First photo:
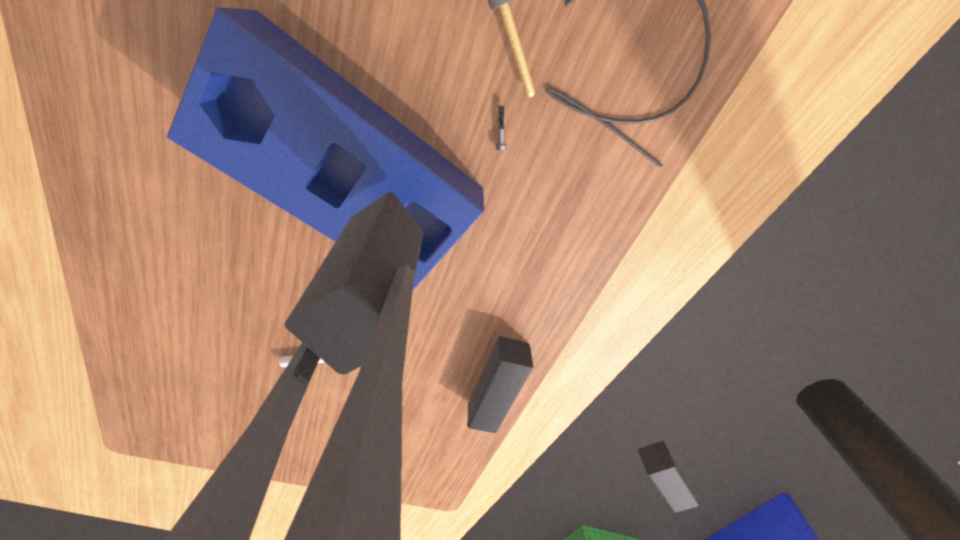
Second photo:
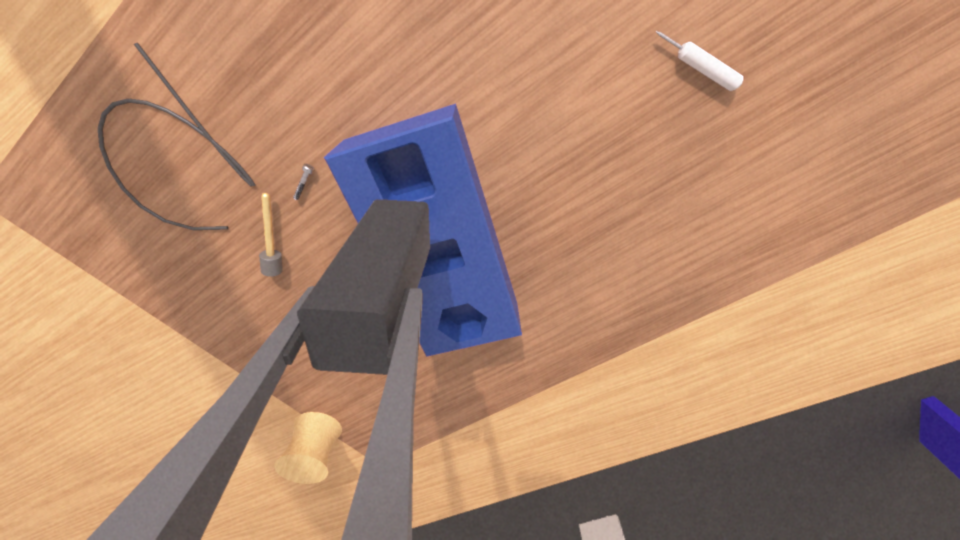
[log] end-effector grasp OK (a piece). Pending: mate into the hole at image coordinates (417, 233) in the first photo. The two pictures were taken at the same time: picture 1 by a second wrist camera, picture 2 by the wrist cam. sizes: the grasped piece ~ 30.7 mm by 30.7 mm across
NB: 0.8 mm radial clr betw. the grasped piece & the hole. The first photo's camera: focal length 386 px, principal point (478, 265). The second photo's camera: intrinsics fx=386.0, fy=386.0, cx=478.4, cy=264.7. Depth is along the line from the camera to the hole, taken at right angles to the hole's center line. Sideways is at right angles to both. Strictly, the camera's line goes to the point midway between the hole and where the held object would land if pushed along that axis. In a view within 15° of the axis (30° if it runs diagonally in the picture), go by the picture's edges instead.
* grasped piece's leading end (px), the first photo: (387, 226)
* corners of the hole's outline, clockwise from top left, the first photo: (411, 199), (453, 230), (424, 263), (382, 236)
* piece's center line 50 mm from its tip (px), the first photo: (369, 270)
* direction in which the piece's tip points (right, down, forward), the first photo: [-0.05, -0.49, 0.87]
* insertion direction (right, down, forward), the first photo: [-0.01, -0.53, 0.85]
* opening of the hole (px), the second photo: (401, 177)
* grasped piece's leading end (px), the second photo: (402, 225)
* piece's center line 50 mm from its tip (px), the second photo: (378, 275)
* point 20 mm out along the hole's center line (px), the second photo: (395, 189)
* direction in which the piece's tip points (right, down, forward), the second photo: [0.05, -0.54, 0.84]
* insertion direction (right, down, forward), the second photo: [-0.01, -0.53, 0.85]
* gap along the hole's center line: 22.1 mm
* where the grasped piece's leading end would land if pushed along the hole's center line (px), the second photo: (408, 209)
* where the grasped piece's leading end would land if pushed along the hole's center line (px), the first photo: (394, 210)
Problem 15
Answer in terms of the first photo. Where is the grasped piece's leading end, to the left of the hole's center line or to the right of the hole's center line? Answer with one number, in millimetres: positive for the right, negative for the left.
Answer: -18.4
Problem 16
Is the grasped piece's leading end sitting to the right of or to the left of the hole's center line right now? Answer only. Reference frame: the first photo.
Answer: left
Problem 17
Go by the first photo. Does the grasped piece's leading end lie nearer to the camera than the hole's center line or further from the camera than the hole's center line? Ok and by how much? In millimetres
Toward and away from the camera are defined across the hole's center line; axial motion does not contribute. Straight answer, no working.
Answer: nearer, 9.6 mm
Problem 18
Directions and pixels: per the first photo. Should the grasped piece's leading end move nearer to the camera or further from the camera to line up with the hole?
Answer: further
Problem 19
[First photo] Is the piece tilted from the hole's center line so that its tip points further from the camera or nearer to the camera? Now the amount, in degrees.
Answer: further, 3°
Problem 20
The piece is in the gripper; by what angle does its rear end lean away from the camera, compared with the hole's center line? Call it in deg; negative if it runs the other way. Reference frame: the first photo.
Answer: -3
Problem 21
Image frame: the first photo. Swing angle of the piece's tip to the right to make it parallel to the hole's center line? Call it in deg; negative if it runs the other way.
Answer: 1
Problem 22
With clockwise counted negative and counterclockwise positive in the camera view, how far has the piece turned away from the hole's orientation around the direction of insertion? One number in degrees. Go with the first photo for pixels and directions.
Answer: -19°
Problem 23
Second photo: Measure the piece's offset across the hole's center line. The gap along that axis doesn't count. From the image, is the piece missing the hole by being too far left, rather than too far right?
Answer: No
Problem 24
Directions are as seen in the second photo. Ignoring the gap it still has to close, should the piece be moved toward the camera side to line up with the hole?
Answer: Yes
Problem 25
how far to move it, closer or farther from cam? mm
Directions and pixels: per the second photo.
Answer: closer, 17.5 mm
